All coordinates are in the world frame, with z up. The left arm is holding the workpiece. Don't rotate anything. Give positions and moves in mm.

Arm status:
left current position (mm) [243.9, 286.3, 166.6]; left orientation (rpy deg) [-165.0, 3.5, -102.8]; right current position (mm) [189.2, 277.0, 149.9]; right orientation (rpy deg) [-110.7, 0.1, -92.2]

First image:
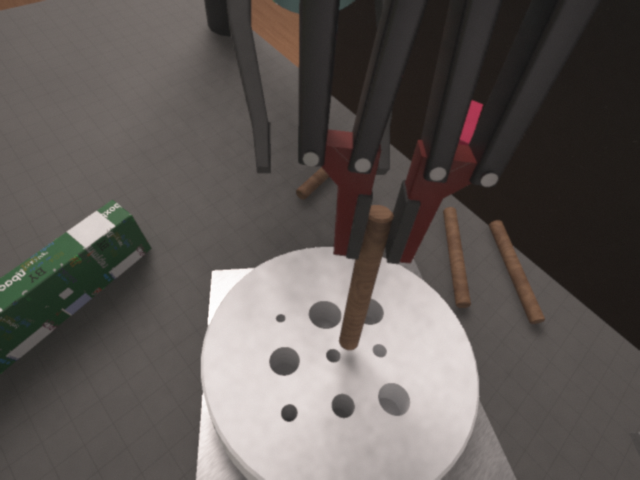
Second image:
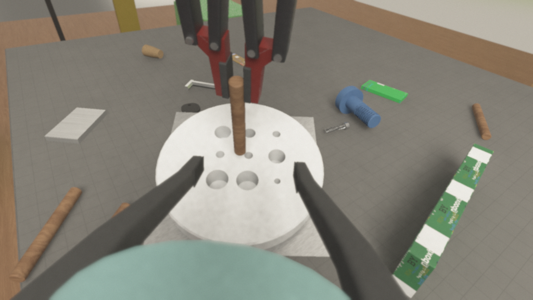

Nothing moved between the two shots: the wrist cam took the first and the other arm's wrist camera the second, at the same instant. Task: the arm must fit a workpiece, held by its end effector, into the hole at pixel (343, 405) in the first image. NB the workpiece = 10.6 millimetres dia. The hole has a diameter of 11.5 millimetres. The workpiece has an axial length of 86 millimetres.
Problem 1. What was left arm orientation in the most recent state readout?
[-165.0, 3.5, -102.8]

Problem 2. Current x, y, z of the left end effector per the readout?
[243.9, 286.3, 166.6]

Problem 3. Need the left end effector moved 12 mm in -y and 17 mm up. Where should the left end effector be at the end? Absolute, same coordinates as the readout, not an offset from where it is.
[243.9, 274.3, 183.6]
